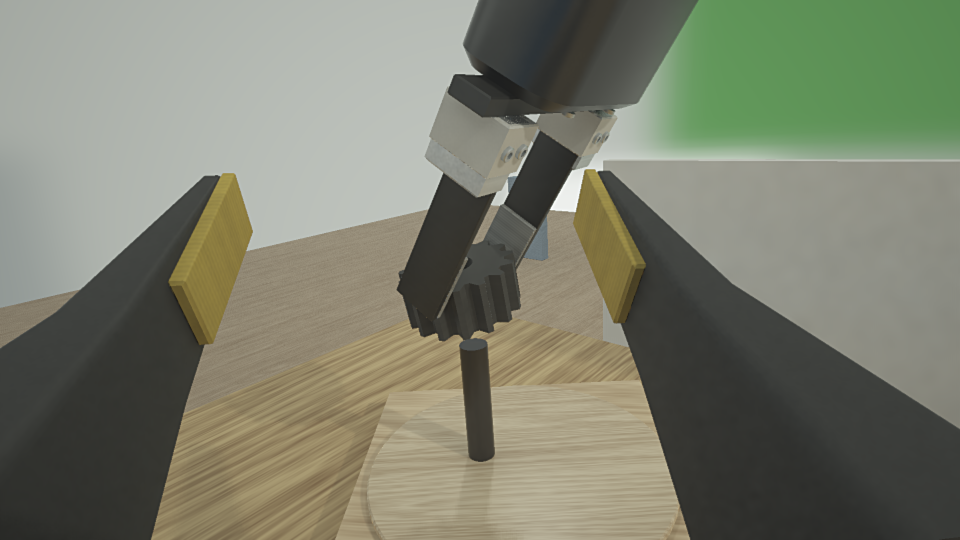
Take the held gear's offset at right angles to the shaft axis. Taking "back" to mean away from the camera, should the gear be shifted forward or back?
forward

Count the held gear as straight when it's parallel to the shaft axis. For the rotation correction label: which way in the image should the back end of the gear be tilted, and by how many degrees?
Right, 7°

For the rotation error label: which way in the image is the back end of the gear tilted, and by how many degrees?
Left, 7°

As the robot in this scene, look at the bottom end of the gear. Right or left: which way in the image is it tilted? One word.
right

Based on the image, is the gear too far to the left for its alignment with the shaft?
Yes

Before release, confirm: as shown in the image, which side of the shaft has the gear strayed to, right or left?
Left

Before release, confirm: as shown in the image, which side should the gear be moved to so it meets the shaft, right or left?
Right

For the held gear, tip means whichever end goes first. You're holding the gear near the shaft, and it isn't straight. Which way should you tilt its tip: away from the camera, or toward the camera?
toward

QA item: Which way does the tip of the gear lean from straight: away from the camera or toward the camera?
The tip leans 9° away from the camera.

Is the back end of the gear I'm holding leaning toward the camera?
Yes.
